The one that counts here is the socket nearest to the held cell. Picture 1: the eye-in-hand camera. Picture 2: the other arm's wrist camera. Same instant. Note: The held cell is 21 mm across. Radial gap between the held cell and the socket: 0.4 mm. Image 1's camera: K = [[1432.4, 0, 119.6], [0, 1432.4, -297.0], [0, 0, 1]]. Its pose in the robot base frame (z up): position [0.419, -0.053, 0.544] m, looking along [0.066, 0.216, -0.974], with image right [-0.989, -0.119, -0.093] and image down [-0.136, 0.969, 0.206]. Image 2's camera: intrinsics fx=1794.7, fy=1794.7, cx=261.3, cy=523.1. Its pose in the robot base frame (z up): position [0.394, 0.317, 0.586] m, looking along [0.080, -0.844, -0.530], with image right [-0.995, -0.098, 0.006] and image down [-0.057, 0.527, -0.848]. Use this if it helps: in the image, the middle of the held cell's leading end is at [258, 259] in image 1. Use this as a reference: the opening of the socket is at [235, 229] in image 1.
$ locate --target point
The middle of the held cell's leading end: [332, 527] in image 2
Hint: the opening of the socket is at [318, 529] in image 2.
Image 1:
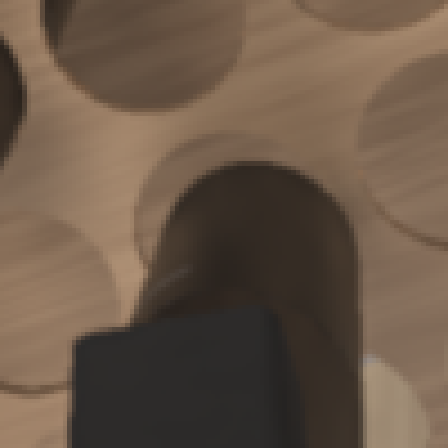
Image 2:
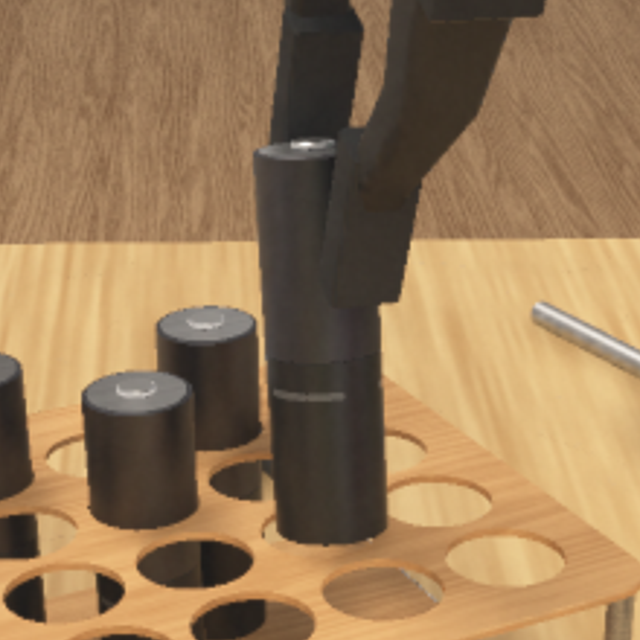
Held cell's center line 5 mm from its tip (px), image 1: [255, 278]
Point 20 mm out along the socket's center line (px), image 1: [226, 337]
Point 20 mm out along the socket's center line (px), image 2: [317, 432]
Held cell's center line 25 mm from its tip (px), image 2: [325, 398]
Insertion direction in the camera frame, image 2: [0.03, 0.88, 0.47]
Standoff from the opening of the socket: 1.5 mm
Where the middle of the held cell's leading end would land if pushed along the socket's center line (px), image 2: [332, 534]
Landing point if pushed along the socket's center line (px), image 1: [259, 252]
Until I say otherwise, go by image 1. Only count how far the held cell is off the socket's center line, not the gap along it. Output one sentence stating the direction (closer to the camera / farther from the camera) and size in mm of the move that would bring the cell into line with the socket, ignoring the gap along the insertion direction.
Move it 2.2 mm closer to the camera.
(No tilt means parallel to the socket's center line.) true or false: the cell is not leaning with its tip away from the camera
false
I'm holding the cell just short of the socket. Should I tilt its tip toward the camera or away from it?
Toward the camera.
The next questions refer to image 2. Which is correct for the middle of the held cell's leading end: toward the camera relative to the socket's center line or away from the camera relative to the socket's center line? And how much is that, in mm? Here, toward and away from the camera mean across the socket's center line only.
2.2 mm toward
